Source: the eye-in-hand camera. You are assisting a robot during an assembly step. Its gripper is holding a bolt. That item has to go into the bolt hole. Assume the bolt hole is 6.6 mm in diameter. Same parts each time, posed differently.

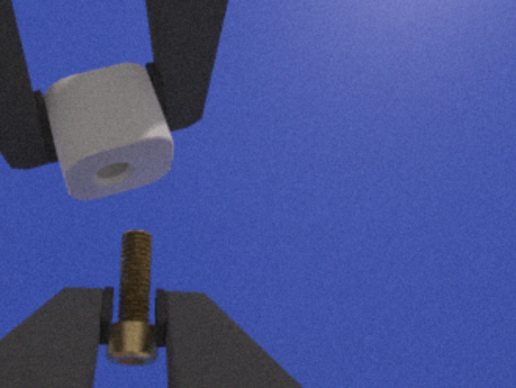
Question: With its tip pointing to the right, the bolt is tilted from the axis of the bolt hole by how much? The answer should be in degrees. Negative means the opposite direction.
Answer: +19.3

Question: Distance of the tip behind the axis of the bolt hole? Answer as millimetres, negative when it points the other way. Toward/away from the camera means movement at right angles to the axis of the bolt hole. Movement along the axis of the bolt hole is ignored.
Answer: +4.1

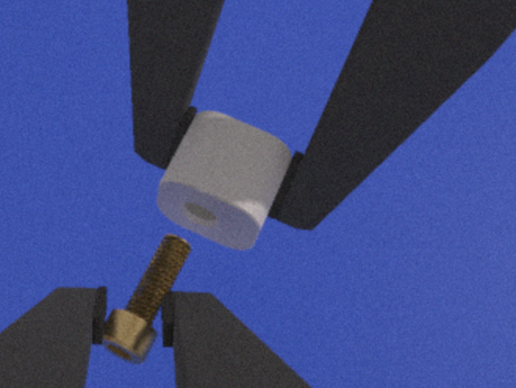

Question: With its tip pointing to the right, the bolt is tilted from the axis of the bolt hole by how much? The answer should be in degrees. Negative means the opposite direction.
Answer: +1.6

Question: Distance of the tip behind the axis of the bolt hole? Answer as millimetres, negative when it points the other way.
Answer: -1.9

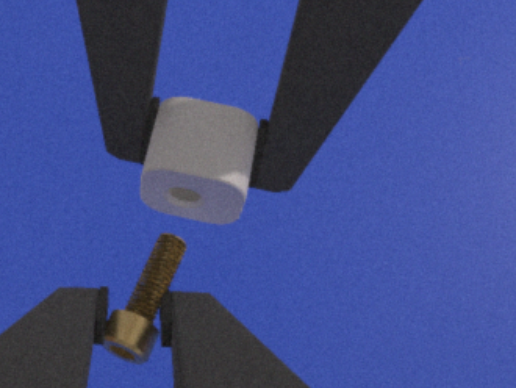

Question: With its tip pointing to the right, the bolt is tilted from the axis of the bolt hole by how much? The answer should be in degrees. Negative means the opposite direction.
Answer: +11.0

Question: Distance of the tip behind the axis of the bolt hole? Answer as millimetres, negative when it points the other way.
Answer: -4.1

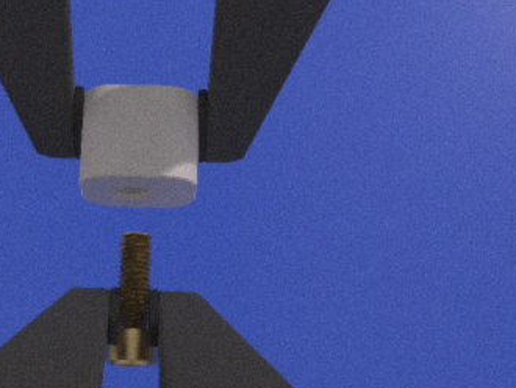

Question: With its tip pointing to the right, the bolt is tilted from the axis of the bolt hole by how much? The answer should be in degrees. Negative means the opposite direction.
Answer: +0.2

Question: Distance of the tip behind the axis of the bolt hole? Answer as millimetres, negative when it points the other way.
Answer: +4.5

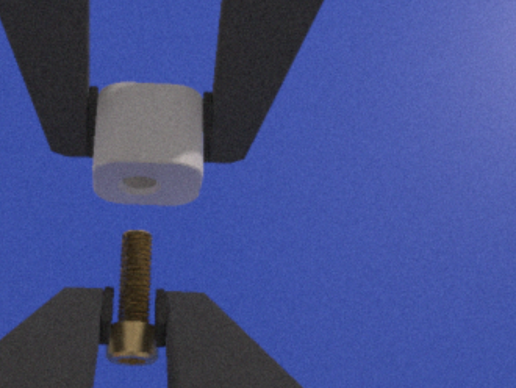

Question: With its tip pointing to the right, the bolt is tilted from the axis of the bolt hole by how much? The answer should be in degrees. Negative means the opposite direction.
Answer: 0.0

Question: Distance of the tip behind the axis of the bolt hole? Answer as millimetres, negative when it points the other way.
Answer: 0.0

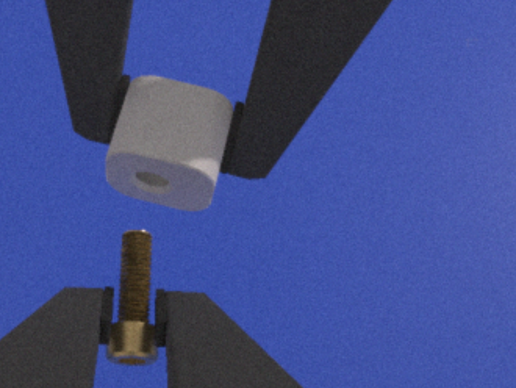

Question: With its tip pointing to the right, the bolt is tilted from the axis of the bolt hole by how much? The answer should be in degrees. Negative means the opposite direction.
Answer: -12.7

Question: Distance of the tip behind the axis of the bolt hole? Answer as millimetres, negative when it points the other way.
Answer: +3.0

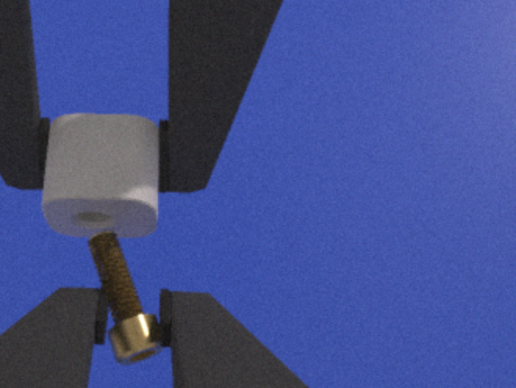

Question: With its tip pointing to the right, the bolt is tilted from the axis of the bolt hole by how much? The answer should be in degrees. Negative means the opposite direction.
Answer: -21.1

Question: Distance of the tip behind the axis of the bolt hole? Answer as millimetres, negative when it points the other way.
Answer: +1.6

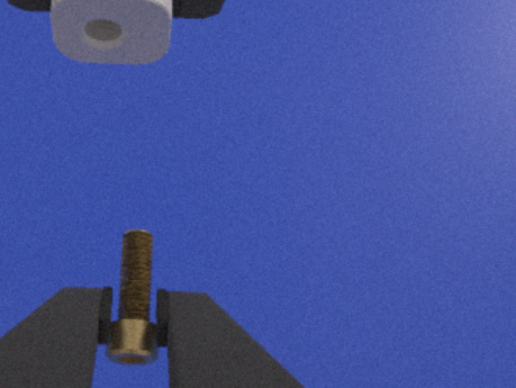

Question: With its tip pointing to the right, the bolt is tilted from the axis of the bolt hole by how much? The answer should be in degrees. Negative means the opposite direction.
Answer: +0.6

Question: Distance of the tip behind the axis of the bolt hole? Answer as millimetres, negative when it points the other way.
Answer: +23.9
